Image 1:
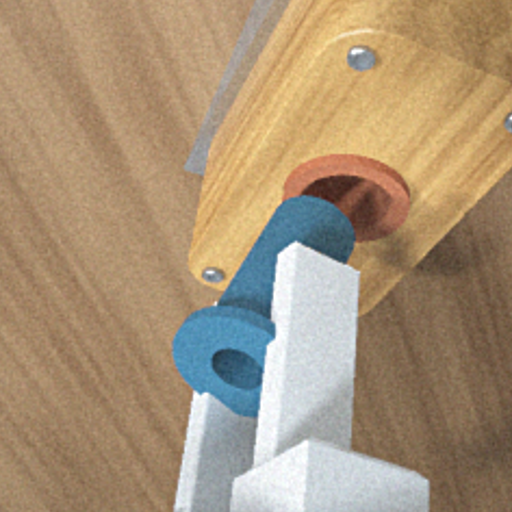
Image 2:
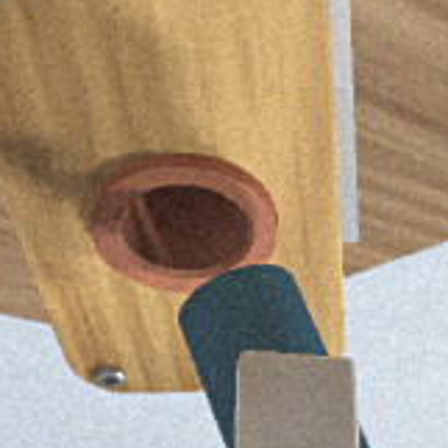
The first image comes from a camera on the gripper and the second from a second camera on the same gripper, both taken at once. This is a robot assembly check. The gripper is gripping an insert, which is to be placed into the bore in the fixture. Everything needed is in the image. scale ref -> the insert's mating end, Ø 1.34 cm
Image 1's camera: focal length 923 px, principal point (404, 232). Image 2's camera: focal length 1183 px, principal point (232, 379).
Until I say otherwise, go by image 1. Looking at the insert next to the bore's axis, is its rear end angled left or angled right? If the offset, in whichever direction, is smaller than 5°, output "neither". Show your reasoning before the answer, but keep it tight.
Leading end at (313, 231)
20 mm back along its center line: (265, 318)
If it were straight, that would be at (302, 346)
The difference has a component of 38.4 px left
At about 7.25 px/mm, that's 38.4 / 7.25 = 5.3 mm
Its rear end leans asin(5.3 / 20) = 15° that way, so its leading end points right
=> left
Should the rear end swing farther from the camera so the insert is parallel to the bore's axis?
yes
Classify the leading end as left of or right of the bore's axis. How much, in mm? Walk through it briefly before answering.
Leading end at (313, 231), bore at (346, 205)
Gap along the axis ≈ 8.7 mm
Pushed straight in, it lands at (317, 187)
Its miss has a component of 29.8 px left
Scale that way ≈ 6.23 px/mm
Offset = 29.8 / 6.23 = 4.8 mm
=> left, 4.8 mm
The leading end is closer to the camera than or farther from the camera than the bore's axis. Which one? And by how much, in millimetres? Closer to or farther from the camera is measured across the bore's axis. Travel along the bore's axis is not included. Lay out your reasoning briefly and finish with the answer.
Image 1: leading end at (313, 231), bore at (346, 205)
Image 2: leading end at (237, 303), bore at (183, 234)
Let g be the gap along the axis, d the offset away from image 1's camera, and s the offset to the right in image 1
s ≈ -4.8 mm
In image 1 it looks 4.4 mm out along the axis: 0.79 g + 0.62 d + 0.01 s = 4.4
In image 2 it looks 7.0 mm out along the axis: 0.75 g - 0.56 d + 0.36 s = 7.0
Solving: g = 8.7 mm, d = -3.9 mm
=> closer, 3.9 mm
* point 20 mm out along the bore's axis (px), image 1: (339, 310)
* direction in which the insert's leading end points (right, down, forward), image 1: [0.25, -0.59, 0.77]
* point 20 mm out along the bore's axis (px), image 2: (174, 382)
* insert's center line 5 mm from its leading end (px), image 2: (252, 341)
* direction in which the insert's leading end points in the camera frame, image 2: [-0.33, -0.82, 0.47]
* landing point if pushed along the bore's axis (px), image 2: (238, 242)
